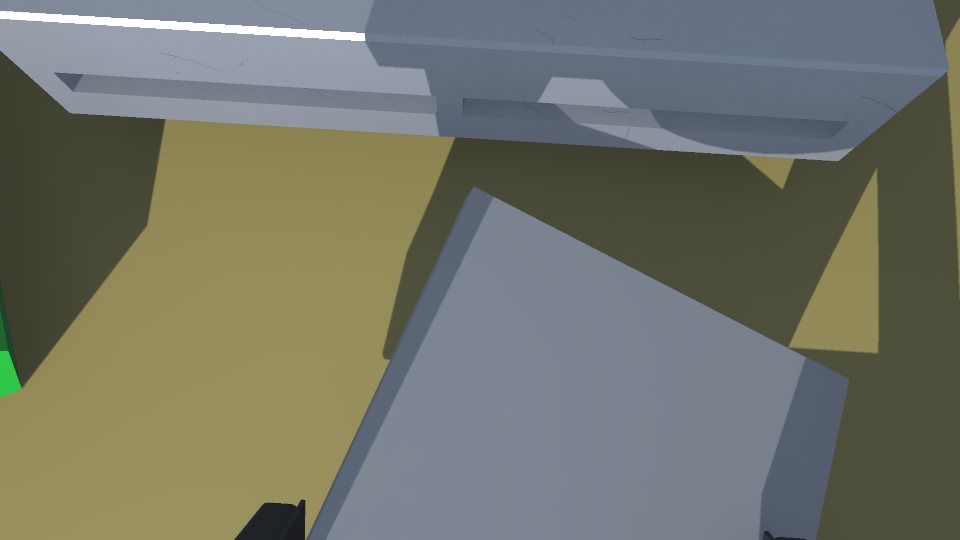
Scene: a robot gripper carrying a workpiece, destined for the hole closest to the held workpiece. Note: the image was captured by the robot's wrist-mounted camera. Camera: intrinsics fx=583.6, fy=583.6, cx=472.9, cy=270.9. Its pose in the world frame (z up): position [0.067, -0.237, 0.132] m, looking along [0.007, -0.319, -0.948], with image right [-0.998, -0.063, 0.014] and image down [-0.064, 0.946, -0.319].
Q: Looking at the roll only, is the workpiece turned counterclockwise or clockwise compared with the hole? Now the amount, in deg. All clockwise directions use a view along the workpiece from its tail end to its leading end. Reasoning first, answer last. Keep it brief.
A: Across its leading end, its midline runs from (470, 191) to (837, 379)
Matched to the hole, that would run from (463, 212) to (878, 373)
So it's rolled about 15° clockwise
=> Clockwise, 15 degrees

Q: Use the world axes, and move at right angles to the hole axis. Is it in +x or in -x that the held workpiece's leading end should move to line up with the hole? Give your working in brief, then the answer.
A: Move right ≈ -0.7 mm, along [-0.95, 0.00, 0.31]
Move away from the camera ≈ 4.0 mm, along [-0.31, 0.00, -0.95]
x: -0.7 × -0.95 + 4.0 × -0.31 = -0.6 mm
=> -x

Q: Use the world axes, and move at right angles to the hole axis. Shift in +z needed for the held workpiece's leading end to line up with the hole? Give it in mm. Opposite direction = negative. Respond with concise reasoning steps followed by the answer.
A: Move right ≈ -0.7 mm, along [-0.95, 0.00, 0.31]
Move away from the camera ≈ 4.0 mm, along [-0.31, 0.00, -0.95]
z: -0.7 × 0.31 + 4.0 × -0.95 = -4.0 mm
=> -4.0

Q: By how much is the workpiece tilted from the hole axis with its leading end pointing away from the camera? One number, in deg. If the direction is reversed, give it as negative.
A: 6

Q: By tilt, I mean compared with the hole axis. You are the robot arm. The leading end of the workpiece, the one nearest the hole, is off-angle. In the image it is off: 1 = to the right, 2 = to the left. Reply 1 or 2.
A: 1

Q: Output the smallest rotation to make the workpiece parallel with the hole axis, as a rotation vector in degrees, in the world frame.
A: [0, 0, 19]

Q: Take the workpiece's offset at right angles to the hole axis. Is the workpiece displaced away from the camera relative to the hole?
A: No

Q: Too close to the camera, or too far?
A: Too close.

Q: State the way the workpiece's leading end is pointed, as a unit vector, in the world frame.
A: [-0.33, -0.94, 0.00]

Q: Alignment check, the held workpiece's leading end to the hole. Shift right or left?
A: Left

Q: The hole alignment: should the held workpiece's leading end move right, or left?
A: Left

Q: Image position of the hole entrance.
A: (651, 118)

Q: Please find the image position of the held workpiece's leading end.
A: (662, 289)

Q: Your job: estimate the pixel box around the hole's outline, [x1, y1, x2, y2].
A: [463, 97, 850, 139]

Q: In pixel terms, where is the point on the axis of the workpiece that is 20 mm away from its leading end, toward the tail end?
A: (622, 409)

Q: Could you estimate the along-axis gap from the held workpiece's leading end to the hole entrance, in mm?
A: 33.8 mm

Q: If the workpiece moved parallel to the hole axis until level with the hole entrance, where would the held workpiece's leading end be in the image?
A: (654, 105)
